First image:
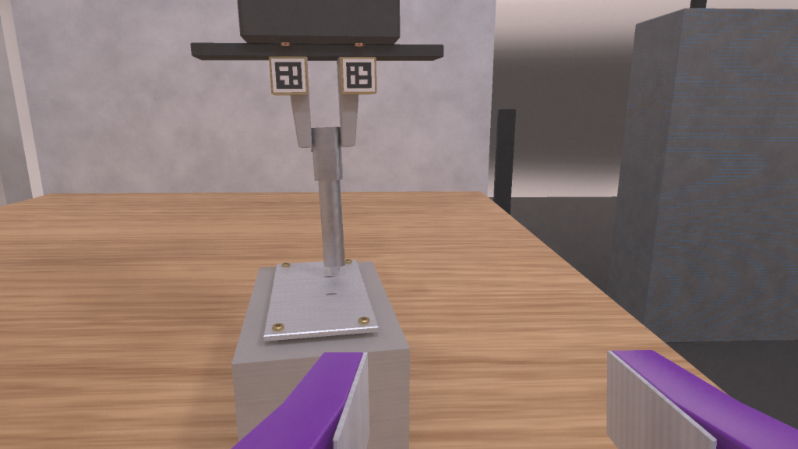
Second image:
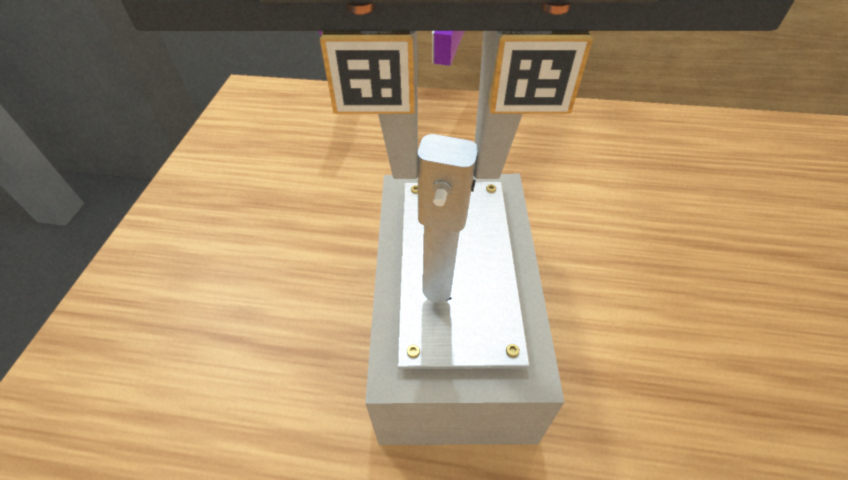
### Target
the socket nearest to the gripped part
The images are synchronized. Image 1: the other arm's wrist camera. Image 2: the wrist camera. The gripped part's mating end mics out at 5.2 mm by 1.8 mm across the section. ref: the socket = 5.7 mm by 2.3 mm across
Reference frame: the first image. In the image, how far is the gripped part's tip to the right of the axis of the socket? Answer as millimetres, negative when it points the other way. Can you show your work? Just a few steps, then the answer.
Bottom at (335, 274), socket at (328, 276)
Gap along the axis ≈ 0.9 mm
Pushed straight in, it lands at (335, 276)
Its miss has a component of 6.6 px right
Scale that way ≈ 1.86 px/mm
Offset = 6.6 / 1.86 = 3.5 mm
Final answer: 3.5
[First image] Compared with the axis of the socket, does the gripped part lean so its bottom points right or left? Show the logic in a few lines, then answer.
Bottom at (335, 274)
50 mm back along its center line: (329, 182)
If it were straight, that would be at (332, 183)
The difference has a component of 3.3 px left
At about 1.93 px/mm, that's 3.3 / 1.93 = 1.7 mm
Its upper end leans asin(1.7 / 50) = 2° that way, so its bottom points right
Final answer: Right
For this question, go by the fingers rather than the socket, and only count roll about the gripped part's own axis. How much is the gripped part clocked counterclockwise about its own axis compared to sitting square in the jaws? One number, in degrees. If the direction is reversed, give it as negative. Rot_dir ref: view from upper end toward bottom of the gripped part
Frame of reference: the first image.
-13
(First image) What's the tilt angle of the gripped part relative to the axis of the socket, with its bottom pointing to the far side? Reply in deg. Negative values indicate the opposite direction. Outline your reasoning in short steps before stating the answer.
If it were straight, the gripped part would be seen about 71° from end-on
It's seen about 75° from end-on
Its upper end leans 75 - 71 = 4° to the far side, so its bottom points to the near side
Final answer: -4
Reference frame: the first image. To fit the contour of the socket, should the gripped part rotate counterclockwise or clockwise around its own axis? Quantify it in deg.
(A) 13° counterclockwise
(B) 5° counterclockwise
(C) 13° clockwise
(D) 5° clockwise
A
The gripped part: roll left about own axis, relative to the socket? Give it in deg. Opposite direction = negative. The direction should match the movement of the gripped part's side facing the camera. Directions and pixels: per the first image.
13
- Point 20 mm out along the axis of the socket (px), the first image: (327, 241)
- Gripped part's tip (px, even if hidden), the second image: (436, 297)
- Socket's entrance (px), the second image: (445, 298)
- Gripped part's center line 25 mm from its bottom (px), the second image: (438, 263)
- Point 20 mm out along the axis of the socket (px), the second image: (446, 268)
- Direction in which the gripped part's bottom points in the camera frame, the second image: [-0.02, 0.57, 0.82]
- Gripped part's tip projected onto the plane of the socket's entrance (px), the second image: (436, 298)
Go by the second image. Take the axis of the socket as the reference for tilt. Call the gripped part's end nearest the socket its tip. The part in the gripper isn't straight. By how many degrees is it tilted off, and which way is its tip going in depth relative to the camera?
4°, tip away from the camera
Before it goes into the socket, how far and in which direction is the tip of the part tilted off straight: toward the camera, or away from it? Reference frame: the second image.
4° away from the camera
